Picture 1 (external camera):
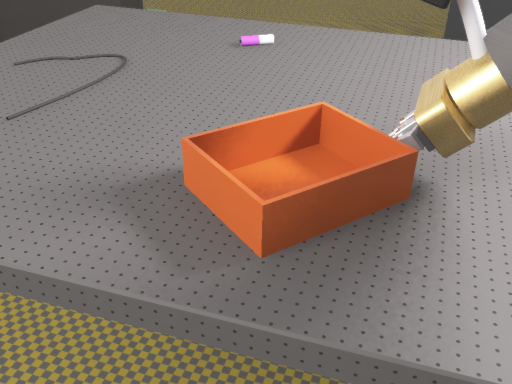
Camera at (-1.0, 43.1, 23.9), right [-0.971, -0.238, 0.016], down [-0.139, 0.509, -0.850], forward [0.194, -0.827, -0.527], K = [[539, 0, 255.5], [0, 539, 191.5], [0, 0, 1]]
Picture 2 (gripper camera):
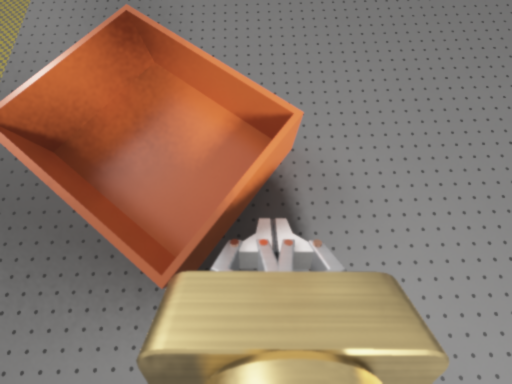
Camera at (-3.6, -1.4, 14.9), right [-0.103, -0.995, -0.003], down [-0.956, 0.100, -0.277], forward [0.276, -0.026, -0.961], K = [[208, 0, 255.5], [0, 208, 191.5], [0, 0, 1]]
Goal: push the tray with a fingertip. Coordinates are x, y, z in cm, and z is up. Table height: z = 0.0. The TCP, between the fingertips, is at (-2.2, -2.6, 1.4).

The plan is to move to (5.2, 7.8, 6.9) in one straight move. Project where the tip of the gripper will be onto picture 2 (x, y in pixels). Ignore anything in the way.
(45, 80)

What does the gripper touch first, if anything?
The tray
